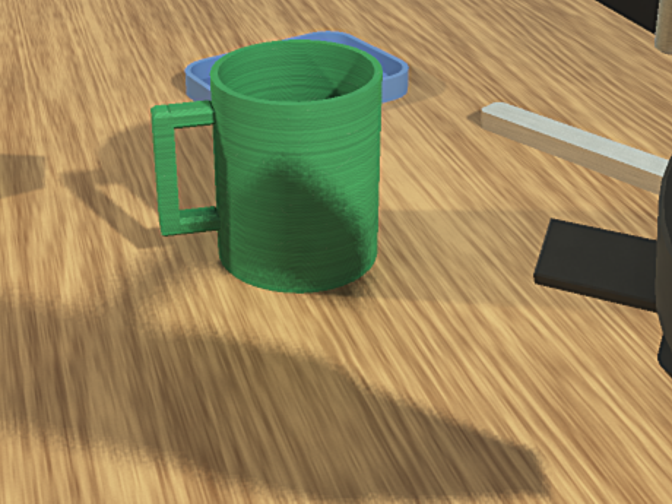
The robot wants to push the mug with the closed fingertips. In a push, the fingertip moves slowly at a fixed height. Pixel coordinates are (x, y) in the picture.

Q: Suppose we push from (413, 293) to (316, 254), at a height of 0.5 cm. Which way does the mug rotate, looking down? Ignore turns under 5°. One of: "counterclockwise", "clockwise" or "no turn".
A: no turn
